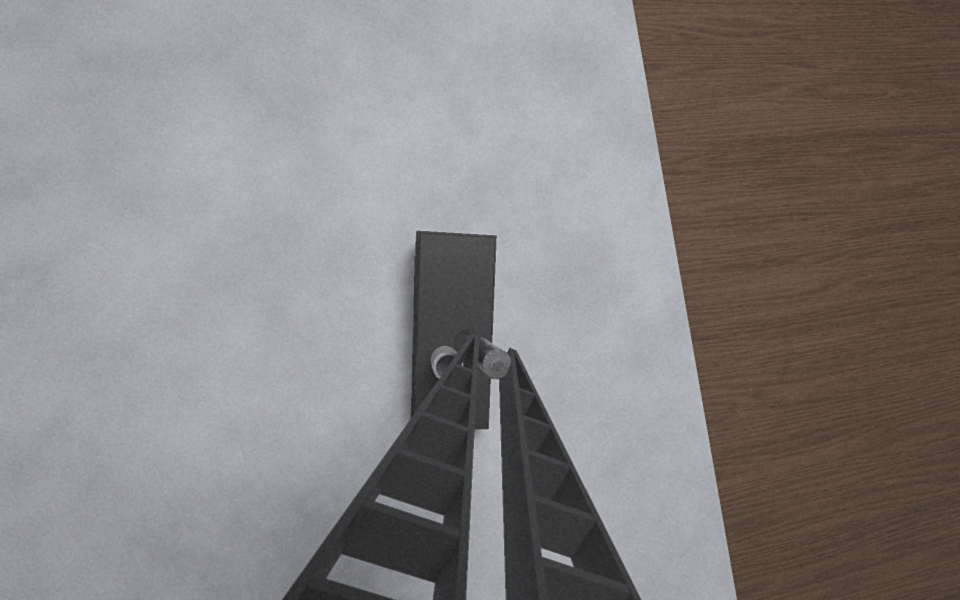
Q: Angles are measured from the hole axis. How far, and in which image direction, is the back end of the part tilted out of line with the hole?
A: 6° to the right
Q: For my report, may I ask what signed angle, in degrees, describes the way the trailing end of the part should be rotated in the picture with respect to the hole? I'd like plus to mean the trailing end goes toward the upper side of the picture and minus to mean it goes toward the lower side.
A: +2°
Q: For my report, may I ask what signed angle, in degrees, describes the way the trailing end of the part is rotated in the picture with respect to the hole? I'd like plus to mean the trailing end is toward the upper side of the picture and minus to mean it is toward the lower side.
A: -2°
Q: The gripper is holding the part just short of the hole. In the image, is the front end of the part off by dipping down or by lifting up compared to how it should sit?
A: up
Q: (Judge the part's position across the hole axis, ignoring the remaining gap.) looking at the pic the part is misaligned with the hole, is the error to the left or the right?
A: to the right
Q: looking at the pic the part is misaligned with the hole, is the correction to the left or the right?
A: to the left
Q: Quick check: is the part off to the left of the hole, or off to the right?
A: It's off to the right.
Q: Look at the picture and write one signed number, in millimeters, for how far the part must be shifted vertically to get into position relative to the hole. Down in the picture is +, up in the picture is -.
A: +13 mm
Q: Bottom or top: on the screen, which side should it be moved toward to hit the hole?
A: bottom
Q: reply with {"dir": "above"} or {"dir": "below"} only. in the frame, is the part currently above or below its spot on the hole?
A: {"dir": "above"}
